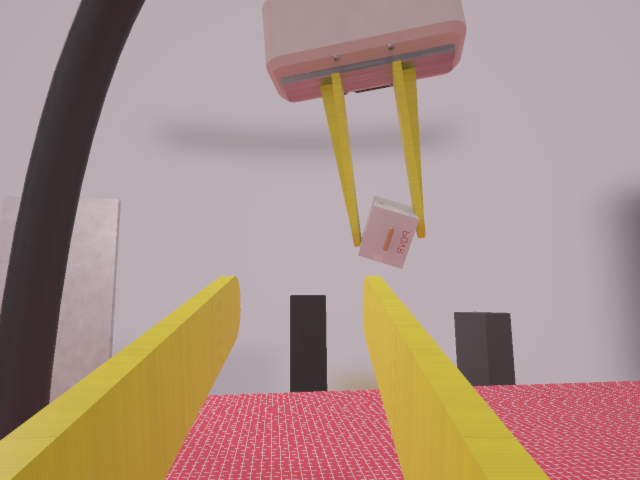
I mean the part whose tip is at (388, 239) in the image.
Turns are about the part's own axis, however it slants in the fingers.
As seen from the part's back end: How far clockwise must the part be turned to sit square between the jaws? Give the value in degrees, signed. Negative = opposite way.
25
